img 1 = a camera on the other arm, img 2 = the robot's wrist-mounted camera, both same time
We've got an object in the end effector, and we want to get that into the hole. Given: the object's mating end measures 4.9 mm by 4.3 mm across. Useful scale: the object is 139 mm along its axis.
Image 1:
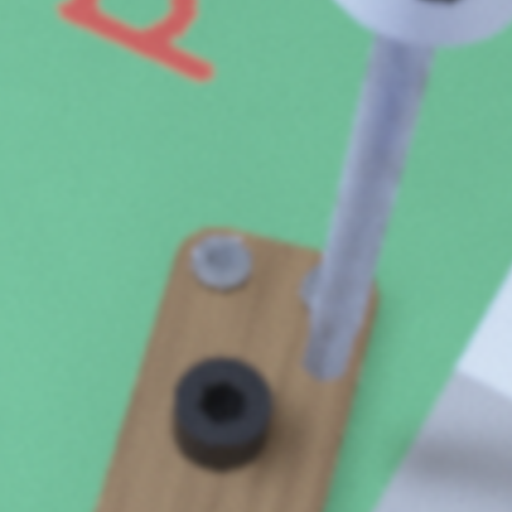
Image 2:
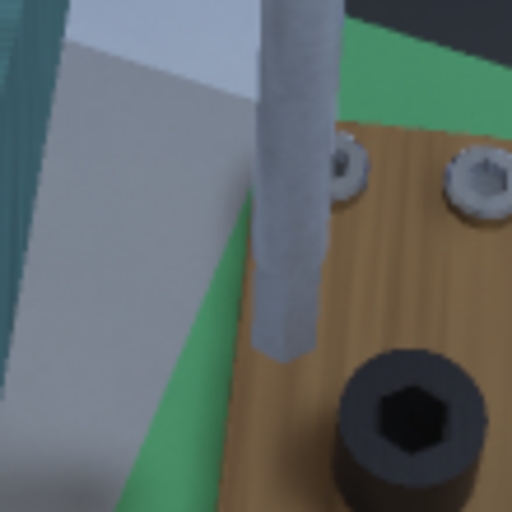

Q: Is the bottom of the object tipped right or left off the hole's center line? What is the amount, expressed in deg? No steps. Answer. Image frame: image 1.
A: 1° left

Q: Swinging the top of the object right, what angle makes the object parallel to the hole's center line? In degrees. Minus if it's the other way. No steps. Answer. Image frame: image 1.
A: -1

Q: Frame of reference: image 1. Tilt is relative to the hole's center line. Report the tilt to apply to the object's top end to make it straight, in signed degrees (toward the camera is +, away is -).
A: -3°
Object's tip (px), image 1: [324, 361]
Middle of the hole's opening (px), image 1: [223, 400]
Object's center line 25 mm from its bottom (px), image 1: [353, 249]
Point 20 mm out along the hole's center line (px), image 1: [232, 309]
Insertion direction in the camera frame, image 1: [0.02, 0.33, 0.95]
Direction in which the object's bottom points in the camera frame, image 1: [0.00, 0.28, 0.96]
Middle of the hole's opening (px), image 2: [413, 415]
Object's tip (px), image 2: [284, 334]
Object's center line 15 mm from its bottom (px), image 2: [291, 199]
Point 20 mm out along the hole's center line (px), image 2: [440, 260]
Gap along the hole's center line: 11.5 mm
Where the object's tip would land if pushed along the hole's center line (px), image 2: [274, 421]
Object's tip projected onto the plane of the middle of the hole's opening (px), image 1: [315, 411]
